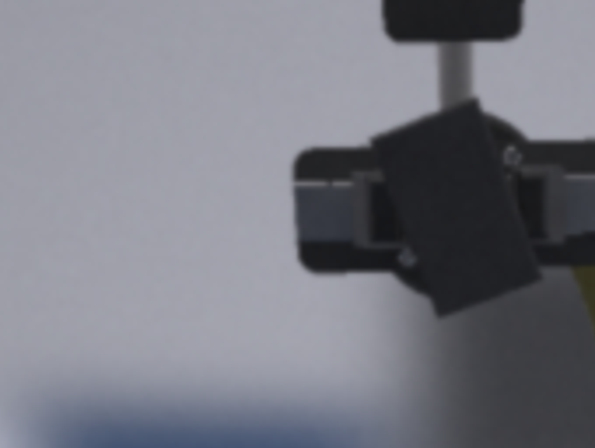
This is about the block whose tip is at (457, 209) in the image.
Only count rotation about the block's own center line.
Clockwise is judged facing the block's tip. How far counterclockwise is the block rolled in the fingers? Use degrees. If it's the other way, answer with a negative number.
19
